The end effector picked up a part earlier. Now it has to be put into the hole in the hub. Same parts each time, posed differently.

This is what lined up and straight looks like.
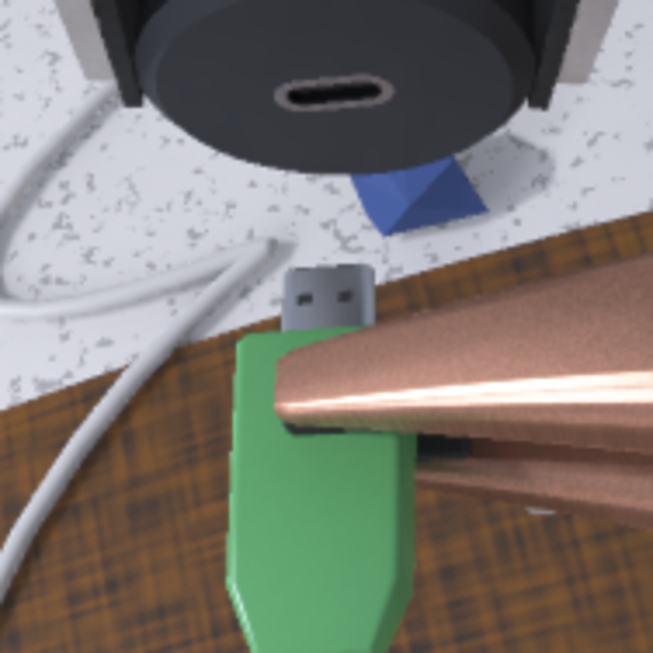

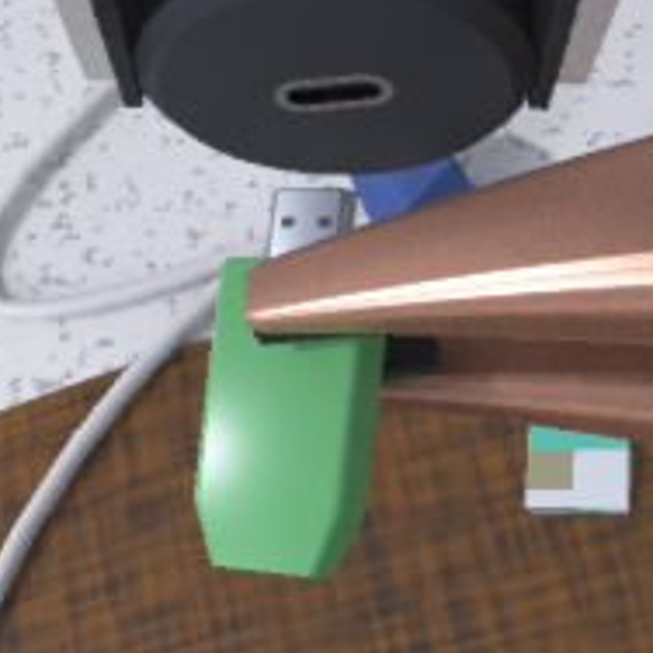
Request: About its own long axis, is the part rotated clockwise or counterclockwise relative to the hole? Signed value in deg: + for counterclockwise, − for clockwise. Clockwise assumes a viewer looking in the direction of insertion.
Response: 9
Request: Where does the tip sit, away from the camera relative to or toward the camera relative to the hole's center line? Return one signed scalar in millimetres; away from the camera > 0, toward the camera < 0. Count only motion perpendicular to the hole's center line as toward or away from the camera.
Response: 0
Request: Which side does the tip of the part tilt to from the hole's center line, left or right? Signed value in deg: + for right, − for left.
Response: 5
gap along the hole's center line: 11 mm

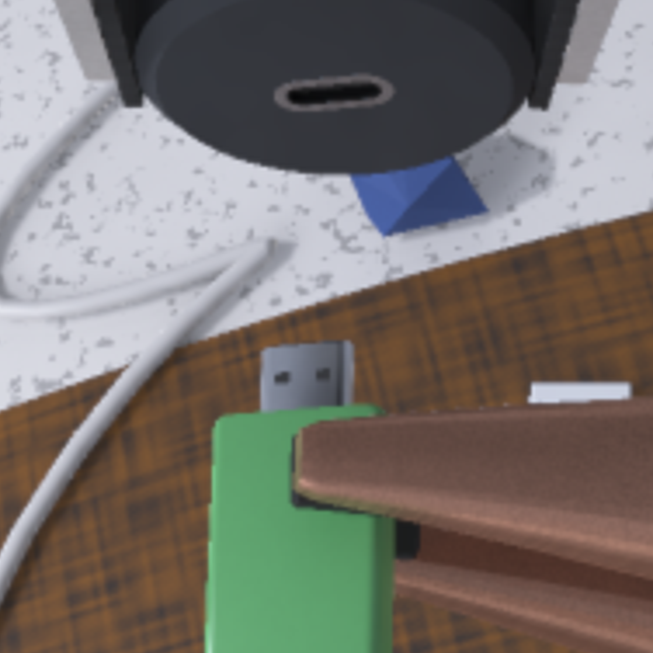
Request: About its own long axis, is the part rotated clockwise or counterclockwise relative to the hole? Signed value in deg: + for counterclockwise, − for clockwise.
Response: 2
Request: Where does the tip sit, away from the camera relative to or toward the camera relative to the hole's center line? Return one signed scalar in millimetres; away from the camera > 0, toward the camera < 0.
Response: 1
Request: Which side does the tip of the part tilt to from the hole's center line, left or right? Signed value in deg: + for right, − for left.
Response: 0
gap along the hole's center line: 26 mm

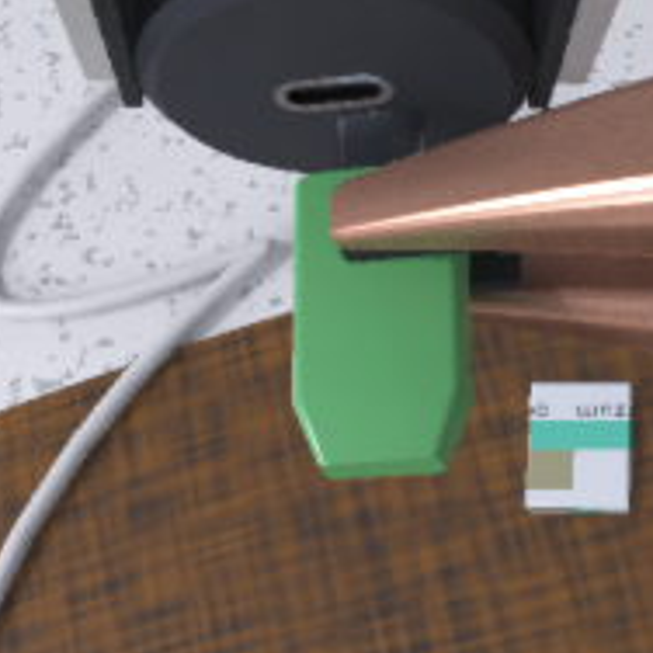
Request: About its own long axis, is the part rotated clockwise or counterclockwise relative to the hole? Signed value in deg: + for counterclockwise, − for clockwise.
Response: 1
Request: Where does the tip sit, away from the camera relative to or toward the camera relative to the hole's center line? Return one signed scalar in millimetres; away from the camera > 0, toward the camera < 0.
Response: 1
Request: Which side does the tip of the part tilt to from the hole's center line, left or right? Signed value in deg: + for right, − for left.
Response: -1
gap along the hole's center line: 2 mm

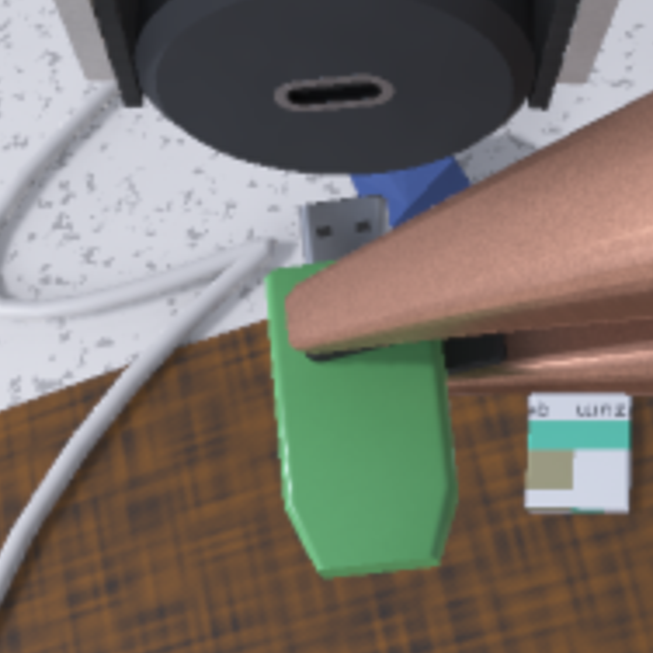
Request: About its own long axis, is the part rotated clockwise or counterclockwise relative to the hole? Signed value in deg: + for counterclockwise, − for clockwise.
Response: -4
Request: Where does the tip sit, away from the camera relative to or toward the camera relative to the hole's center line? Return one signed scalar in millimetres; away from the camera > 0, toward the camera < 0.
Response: 4
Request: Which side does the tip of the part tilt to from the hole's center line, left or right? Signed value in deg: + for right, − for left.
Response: -7
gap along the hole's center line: 10 mm

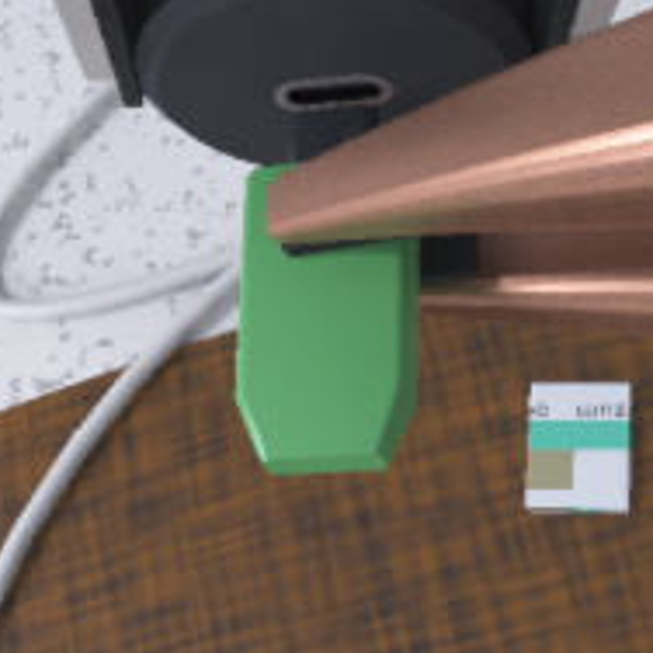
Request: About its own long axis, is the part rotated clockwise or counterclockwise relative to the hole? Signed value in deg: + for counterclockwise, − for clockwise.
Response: 0
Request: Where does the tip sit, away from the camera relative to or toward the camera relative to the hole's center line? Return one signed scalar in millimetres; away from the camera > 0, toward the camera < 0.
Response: 0
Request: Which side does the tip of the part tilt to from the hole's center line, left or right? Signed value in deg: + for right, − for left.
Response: 0
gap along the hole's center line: 2 mm

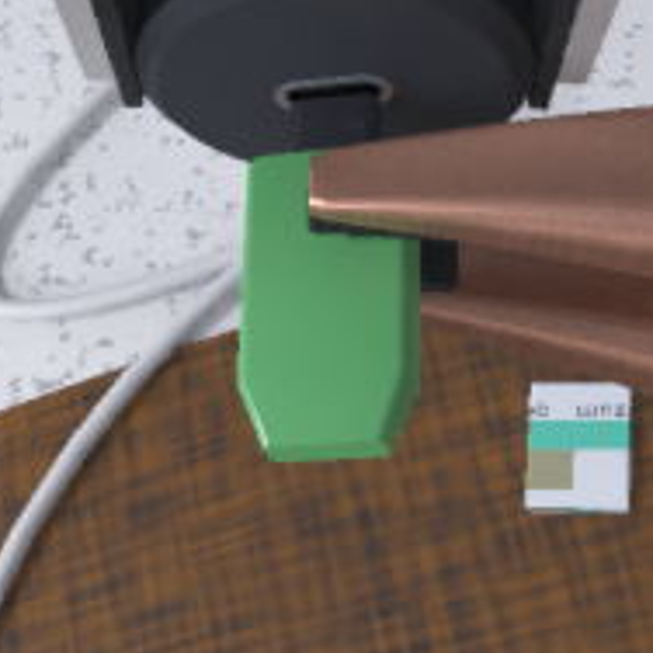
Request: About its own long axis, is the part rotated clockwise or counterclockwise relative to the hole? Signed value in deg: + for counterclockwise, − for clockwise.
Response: 0
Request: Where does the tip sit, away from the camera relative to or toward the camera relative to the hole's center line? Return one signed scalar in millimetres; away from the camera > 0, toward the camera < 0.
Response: 0
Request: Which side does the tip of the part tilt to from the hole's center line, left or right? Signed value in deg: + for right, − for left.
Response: 0
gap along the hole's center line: 1 mm
